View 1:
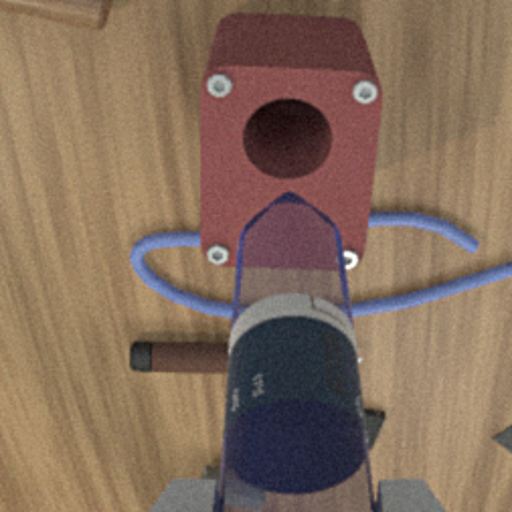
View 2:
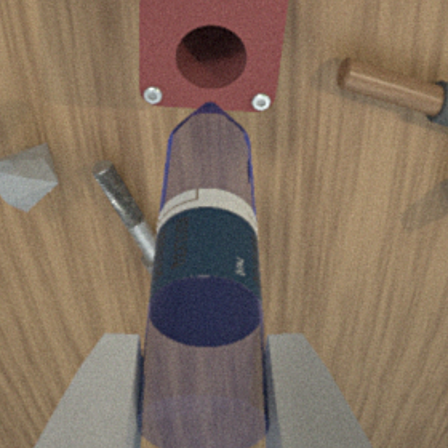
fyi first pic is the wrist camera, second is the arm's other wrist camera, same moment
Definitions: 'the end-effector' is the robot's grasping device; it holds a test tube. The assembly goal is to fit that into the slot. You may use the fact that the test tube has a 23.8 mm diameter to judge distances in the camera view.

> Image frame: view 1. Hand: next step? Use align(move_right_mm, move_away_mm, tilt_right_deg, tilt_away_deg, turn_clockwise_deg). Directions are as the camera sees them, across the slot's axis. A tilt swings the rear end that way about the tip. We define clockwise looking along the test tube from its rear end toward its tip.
align(-0.1, 0.0, 0, 0, 0)
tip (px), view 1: (289, 202)
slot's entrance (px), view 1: (287, 139)
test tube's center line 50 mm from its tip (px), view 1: (292, 330)
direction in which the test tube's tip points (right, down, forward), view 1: [-0.02, -0.51, 0.86]
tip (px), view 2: (209, 109)
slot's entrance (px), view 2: (211, 57)
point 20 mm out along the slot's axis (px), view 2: (210, 84)
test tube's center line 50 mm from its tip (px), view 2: (207, 215)
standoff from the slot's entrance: 36.6 mm
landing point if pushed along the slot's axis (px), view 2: (211, 57)
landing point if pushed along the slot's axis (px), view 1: (287, 139)

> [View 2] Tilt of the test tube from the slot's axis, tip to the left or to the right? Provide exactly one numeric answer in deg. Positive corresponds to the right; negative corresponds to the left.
0
